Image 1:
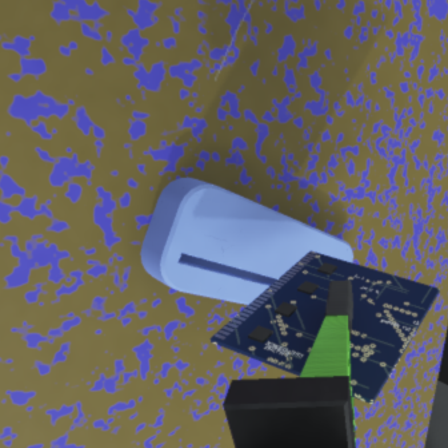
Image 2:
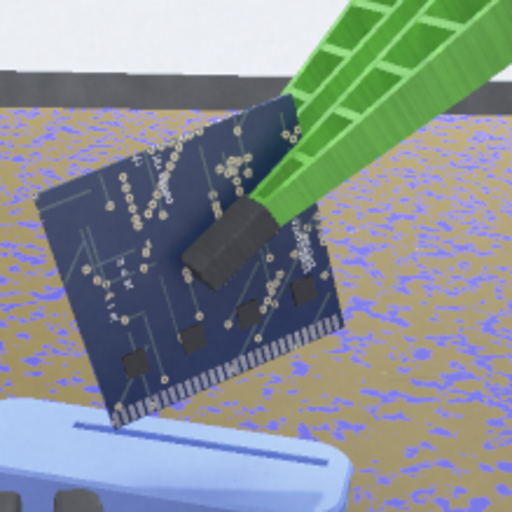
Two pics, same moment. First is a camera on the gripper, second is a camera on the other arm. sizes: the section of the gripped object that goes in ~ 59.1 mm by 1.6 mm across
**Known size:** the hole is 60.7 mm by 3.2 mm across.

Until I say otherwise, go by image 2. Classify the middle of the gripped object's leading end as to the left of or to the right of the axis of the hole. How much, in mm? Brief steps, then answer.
Leading end at (231, 377), hole at (198, 443)
Gap along the axis ≈ 17.3 mm
Pushed straight in, it lands at (225, 445)
Its miss has a component of 27.6 px right
Scale that way ≈ 4.29 px/mm
Offset = 27.6 / 4.29 = 6.4 mm
Answer: Right, 6.4 mm
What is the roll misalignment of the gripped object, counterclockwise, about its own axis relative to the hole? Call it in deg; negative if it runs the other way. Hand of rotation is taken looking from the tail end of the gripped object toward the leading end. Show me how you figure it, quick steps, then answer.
Across its leading end, its midline runs from (117, 427) to (339, 328)
Matched to the hole, that would run from (115, 395) to (356, 356)
So it's rolled about 37° counterclockwise
Answer: 37
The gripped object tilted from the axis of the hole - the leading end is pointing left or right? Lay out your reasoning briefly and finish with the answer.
Leading end at (231, 377)
50 mm back along its center line: (169, 160)
If it were straight, that would be at (249, 151)
The difference has a component of 78.9 px left
At about 4.89 px/mm, that's 78.9 / 4.89 = 16.1 mm
Its tail end leans asin(16.1 / 50) = 19° that way, so its leading end points right
Answer: Right
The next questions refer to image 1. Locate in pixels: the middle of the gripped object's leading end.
(266, 290)
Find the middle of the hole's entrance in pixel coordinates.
(251, 276)
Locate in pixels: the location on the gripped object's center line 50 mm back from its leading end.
(400, 334)
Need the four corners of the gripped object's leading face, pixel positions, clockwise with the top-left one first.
(211, 336), (308, 251), (308, 254), (212, 340)
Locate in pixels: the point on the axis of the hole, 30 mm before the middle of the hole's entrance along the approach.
(304, 301)
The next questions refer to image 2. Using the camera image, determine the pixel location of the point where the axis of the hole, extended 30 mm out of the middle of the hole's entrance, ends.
(206, 321)
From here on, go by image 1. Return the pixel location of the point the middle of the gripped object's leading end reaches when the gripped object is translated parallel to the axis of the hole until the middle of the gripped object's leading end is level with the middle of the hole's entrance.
(237, 275)
